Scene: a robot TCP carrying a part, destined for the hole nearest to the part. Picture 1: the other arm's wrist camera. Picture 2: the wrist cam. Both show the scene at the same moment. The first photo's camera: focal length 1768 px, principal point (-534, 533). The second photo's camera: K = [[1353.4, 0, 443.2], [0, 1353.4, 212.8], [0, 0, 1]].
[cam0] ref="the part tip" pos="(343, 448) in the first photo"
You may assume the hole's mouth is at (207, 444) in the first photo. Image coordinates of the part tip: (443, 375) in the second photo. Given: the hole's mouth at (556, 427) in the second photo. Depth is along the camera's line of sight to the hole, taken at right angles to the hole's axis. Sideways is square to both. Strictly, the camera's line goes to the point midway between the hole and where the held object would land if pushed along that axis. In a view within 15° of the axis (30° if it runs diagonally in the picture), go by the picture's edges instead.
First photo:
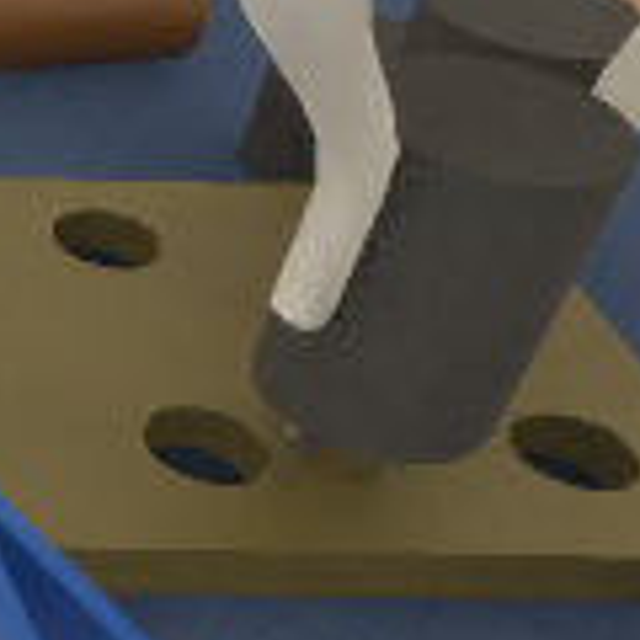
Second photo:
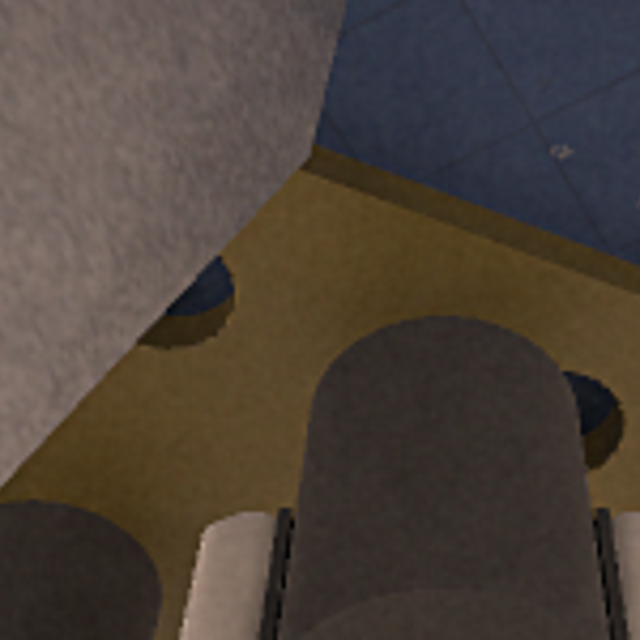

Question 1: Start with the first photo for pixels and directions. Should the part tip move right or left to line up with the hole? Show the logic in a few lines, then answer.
Leading end at (343, 448), hole at (207, 444)
Gap along the axis ≈ 2.3 mm
Pushed straight in, it lands at (336, 462)
Its miss has a component of 126.5 px right
Scale that way ≈ 8.14 px/mm
Offset = 126.5 / 8.14 = 15.5 mm
Final answer: left
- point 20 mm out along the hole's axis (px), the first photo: (256, 321)
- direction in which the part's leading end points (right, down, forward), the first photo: [-0.02, 0.74, 0.68]
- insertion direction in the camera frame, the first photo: [-0.02, 0.74, 0.68]
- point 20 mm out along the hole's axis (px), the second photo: (570, 543)
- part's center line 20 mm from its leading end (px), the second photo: (443, 490)
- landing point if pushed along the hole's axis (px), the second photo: (443, 363)
